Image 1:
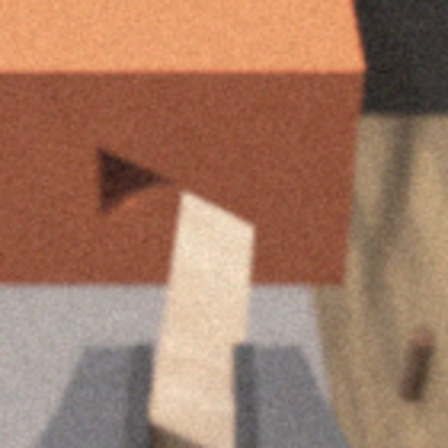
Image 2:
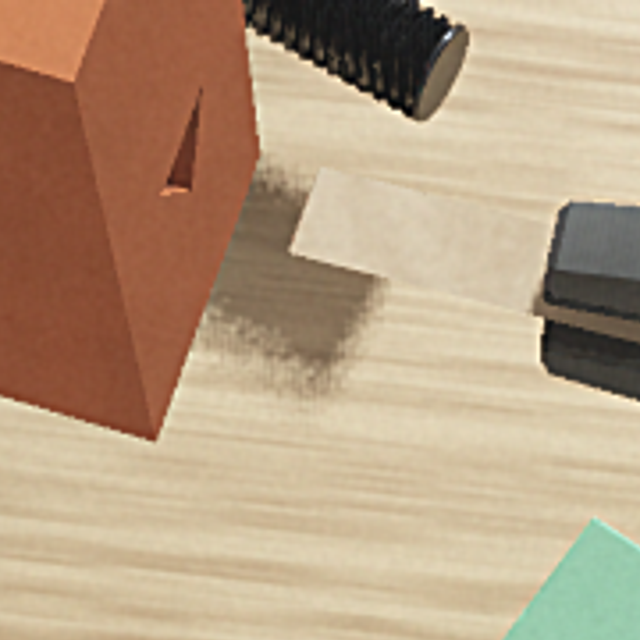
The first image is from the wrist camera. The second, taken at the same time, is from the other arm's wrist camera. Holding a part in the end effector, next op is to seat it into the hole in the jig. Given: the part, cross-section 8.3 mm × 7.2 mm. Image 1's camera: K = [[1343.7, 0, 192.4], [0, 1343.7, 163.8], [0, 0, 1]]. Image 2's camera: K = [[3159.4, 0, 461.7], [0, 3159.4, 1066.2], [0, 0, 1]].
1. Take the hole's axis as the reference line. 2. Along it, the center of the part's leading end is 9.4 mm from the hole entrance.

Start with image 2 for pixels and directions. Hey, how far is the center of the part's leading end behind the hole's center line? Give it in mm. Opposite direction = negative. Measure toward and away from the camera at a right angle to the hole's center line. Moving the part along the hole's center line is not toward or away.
9

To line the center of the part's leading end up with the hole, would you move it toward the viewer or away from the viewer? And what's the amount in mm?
Toward, 9 mm

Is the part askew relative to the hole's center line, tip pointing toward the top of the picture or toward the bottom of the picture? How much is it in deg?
Down, 2°

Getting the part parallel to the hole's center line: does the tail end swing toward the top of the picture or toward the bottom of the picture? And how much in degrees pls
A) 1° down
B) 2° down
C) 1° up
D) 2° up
B

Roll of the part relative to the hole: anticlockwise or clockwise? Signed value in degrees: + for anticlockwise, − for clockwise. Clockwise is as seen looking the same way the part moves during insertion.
0

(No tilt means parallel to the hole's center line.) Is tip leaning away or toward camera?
away

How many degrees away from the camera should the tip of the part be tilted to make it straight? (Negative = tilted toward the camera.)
-5°

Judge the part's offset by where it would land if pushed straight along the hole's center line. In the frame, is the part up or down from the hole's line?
It's down from the line in the frame.

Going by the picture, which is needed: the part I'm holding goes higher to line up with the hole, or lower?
higher
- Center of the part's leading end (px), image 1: (207, 223)
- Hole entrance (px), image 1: (124, 183)
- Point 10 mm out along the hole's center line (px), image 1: (120, 239)
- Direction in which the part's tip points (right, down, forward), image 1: [0.09, -0.58, 0.81]
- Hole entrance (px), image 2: (185, 156)
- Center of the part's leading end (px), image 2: (306, 223)
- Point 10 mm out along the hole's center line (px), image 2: (302, 190)
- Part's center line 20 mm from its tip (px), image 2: (532, 280)
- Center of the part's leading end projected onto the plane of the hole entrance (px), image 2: (201, 192)
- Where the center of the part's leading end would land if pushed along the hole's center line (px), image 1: (206, 171)
